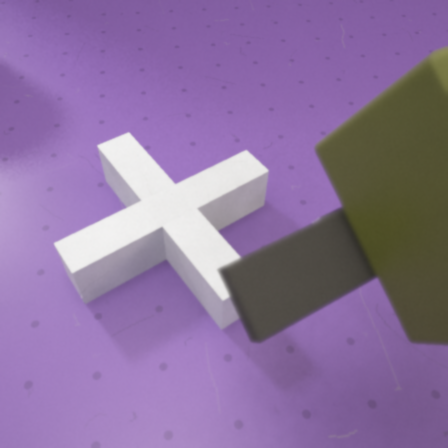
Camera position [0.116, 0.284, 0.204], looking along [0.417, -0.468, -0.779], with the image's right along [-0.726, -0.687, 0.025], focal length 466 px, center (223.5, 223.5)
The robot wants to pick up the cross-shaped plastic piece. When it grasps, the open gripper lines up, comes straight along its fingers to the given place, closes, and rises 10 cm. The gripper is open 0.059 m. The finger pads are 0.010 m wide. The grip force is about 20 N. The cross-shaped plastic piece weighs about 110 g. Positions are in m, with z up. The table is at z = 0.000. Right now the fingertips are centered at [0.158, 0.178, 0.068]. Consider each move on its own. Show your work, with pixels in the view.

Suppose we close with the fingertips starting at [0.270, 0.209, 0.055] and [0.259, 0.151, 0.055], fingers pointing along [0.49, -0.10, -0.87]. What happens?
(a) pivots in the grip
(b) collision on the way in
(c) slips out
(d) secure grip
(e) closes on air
Open fingertips: [87, 154] and [193, 110]
Their height above the table: 0.055 m
Way in: clear.
Between the pads: nothing. They close 0.028 m short of it.
Answer: e

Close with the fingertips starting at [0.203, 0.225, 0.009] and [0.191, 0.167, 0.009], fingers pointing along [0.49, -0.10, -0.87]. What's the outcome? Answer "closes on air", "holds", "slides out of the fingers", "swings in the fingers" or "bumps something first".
Open fingertips: [166, 314] and [266, 255]
Their height above the table: 0.009 m
Way in: clear.
The fingers overlap it by 0.025 m from their tips.
Width at the pads: 0.019 m
Once gripped, the pads press on it head-on.
Weight: about 110 g
Center of mass: [170, 222]
The pads can hold that.
Answer: holds

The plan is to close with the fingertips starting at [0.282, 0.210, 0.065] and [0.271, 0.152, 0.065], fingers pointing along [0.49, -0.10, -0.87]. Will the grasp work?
Open fingertips: [63, 126] and [174, 83]
Their height above the table: 0.065 m
Way in: clear.
Between the pads: nothing. They close 0.040 m short of it.
Answer: No
